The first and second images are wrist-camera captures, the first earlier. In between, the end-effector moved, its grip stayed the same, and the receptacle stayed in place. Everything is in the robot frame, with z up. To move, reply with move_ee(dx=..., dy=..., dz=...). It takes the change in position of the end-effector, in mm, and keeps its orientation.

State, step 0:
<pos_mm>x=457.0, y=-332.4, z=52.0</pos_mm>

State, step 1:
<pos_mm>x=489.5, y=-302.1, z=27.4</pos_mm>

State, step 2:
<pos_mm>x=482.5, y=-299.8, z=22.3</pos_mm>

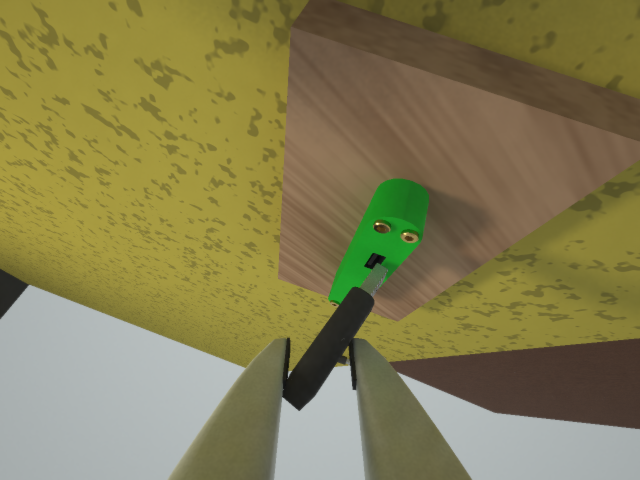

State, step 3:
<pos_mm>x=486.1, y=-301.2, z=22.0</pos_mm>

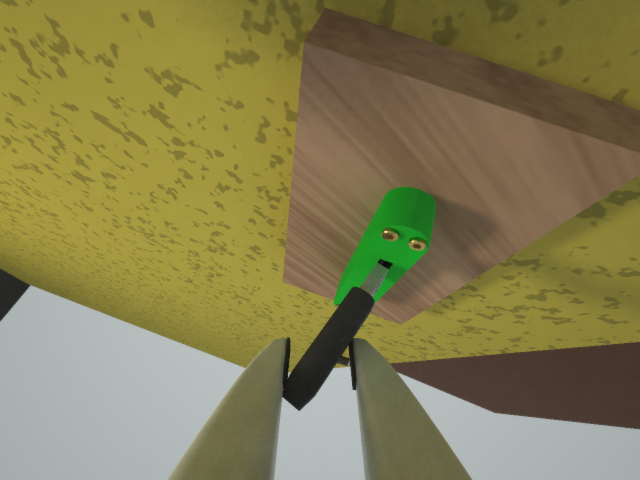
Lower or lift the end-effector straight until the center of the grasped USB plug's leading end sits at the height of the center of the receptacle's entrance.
move_ee(dx=0.0, dy=0.0, dz=-2.0)

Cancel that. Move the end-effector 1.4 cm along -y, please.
move_ee(dx=0.0, dy=-14.0, dz=0.0)
